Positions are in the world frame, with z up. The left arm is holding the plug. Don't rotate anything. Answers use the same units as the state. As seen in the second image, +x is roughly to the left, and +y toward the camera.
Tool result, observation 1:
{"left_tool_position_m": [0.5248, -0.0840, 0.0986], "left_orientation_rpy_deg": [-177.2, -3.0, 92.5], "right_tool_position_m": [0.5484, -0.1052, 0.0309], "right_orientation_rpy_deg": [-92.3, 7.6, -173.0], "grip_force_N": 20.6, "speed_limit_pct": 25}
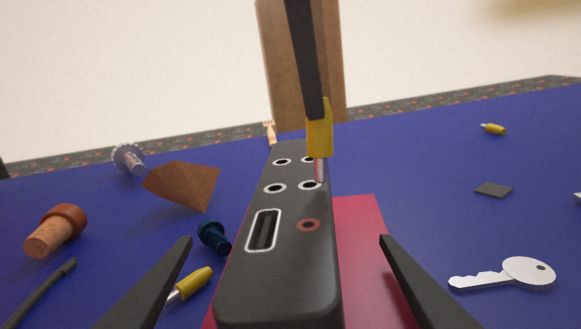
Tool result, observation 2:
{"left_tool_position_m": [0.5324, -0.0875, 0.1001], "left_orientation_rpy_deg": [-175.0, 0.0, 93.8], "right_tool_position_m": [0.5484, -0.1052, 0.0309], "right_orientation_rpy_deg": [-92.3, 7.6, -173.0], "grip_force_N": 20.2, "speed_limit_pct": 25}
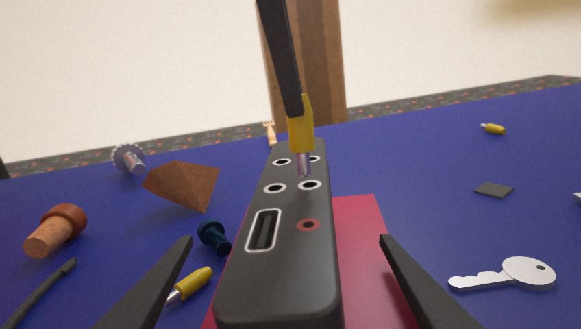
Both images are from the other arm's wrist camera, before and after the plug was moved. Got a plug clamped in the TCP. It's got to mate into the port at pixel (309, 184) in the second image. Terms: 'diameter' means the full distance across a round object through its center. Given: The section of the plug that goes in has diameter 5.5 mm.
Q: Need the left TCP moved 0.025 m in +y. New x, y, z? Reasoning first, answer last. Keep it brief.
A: Now at [0.5324, -0.0875, 0.1001]
Move by [0.0000, 0.0250, 0.0000]
x: 0.5324 + 0.0000 = 0.5324
y: -0.0875 + 0.0250 = -0.0625
z: 0.1001 + 0.0000 = 0.1001
=> [0.5324, -0.0625, 0.1001]
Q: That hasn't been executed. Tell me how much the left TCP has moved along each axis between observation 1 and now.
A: [0.0076, -0.0035, 0.0015]
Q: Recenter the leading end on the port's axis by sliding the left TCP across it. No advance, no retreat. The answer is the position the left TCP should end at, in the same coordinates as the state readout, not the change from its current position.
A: [0.5308, -0.0877, 0.1001]
